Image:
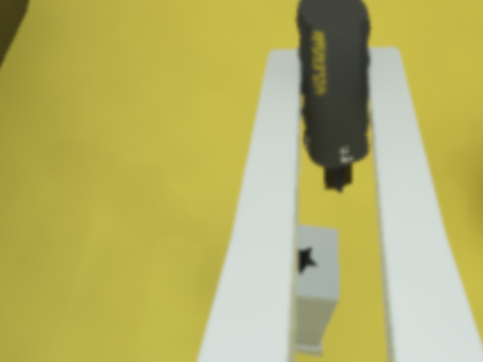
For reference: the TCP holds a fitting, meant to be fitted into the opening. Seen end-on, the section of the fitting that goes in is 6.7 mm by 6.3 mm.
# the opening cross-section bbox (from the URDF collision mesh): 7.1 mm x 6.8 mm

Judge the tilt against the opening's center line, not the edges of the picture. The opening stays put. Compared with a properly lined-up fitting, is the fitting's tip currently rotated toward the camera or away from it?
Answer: The tip is rotated 3° toward the camera.
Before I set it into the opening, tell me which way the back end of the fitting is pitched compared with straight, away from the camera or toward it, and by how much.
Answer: Away from the camera by 3°
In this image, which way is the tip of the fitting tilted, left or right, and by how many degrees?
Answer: Right, 14 degrees
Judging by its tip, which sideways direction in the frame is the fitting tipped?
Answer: Right
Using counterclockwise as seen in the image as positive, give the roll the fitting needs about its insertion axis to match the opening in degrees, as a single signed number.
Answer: -17
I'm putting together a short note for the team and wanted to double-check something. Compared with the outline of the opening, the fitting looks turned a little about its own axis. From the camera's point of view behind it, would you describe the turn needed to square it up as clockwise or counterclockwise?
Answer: Clockwise
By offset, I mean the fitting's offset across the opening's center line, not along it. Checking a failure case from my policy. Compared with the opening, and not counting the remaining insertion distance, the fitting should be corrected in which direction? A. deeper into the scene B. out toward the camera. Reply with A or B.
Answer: B
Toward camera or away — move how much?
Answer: 8.1 mm toward the camera.
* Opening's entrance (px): [301, 258]
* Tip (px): [336, 183]
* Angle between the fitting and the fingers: 90°
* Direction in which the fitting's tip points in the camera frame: [0.03, 0.81, 0.59]
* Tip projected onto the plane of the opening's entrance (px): [319, 234]
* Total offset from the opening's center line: 8.3 mm
